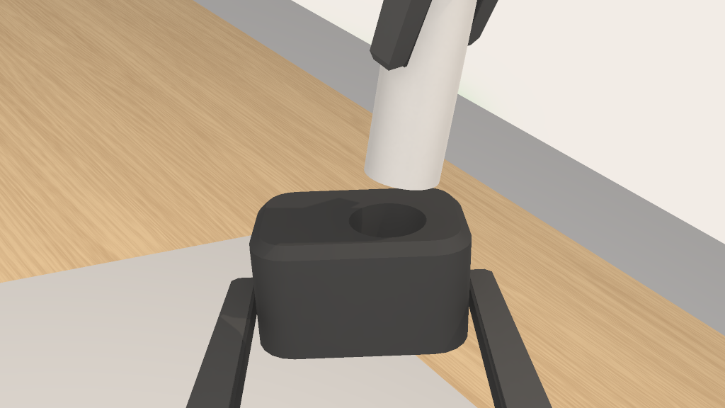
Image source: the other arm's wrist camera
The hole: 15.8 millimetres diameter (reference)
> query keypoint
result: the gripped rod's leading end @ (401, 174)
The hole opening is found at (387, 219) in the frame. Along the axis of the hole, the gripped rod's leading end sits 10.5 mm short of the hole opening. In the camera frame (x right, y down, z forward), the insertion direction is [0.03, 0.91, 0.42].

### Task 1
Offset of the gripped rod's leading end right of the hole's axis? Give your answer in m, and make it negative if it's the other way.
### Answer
0.0029

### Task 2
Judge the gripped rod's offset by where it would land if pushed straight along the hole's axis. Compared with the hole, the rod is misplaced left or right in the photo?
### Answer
Right

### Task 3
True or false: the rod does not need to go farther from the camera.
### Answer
False

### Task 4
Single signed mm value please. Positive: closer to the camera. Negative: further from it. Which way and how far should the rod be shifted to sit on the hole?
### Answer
-1.6

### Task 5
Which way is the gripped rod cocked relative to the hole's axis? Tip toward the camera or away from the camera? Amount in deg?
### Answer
1° toward
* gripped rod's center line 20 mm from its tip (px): (420, 73)
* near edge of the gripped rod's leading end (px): (402, 189)
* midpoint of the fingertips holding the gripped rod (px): (425, 51)
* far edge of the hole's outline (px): (387, 203)
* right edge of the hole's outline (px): (426, 219)
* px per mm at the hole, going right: 4.9
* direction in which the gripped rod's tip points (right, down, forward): [-0.14, 0.90, 0.40]
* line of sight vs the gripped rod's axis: 69°
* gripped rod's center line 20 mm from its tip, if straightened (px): (401, 72)
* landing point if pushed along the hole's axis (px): (402, 222)
